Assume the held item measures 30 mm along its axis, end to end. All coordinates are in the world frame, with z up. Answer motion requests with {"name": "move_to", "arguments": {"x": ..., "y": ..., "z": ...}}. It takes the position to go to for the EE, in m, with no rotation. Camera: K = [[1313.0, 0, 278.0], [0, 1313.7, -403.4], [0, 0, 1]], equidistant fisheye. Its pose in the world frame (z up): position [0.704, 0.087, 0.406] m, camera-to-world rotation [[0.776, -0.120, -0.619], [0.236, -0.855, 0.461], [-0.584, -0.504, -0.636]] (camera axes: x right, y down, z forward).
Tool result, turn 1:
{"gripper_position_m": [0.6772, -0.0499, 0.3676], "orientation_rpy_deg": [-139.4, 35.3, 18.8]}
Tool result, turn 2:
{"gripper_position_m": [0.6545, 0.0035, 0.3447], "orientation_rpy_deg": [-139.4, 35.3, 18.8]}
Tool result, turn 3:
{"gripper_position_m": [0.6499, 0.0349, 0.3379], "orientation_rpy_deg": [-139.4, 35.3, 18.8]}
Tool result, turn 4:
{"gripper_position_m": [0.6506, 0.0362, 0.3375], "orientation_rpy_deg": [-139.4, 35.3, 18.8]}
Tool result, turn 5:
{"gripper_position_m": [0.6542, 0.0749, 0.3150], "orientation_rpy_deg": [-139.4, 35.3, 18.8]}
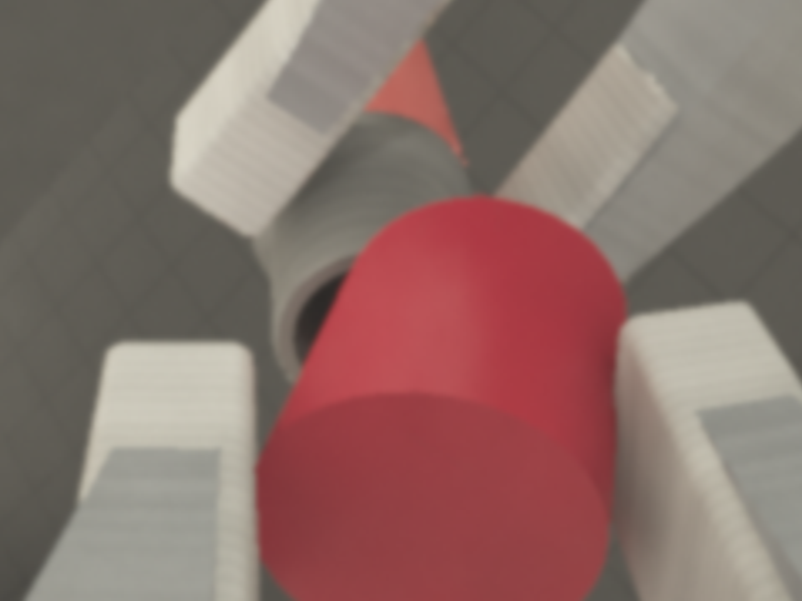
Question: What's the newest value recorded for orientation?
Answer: [-139.4, 35.3, 18.8]
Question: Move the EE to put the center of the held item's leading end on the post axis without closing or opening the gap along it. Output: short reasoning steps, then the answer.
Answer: Now at [0.6542, 0.0749, 0.3150]
Move by [-0.0071, -0.0057, 0.0028]
x: 0.6542 - 0.0071 = 0.6471
y: 0.0749 - 0.0057 = 0.0692
z: 0.3150 + 0.0028 = 0.3178
=> {"name": "move_to", "arguments": {"x": 0.6471, "y": 0.0692, "z": 0.3178}}
